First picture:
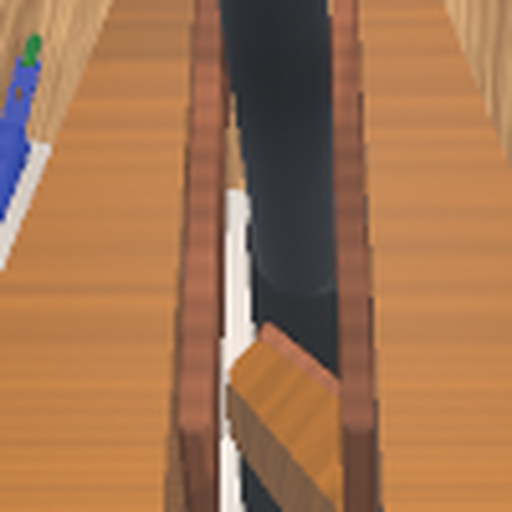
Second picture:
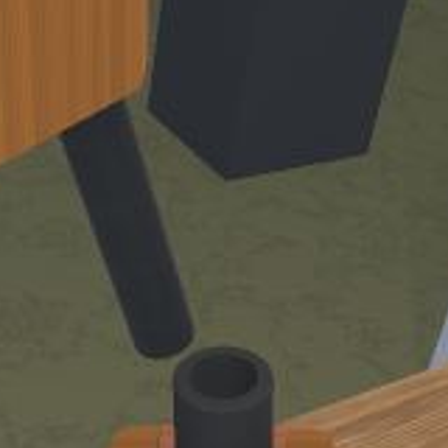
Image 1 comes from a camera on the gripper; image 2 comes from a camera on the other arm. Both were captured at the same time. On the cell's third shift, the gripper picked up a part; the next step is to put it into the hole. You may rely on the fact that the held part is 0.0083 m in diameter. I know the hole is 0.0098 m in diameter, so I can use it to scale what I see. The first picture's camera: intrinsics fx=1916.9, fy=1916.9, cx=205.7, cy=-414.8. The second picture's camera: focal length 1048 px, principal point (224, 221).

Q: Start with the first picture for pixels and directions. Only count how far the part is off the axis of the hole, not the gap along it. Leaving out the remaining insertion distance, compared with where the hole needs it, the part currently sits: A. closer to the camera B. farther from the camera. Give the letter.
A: A

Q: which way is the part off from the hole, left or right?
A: left

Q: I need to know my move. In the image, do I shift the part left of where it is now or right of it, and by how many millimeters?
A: Right of it, 2 mm

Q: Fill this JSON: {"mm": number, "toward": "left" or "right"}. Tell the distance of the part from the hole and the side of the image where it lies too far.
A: {"mm": 2, "toward": "left"}

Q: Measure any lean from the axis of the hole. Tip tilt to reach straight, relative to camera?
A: 13° toward the camera.
